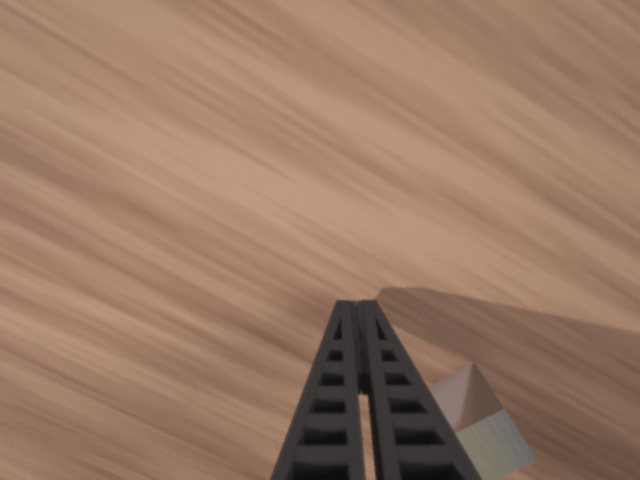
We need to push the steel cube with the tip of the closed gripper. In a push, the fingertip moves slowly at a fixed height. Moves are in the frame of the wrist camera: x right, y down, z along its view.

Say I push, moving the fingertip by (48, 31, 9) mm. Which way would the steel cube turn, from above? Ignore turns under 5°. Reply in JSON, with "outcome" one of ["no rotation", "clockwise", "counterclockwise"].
{"outcome": "clockwise"}
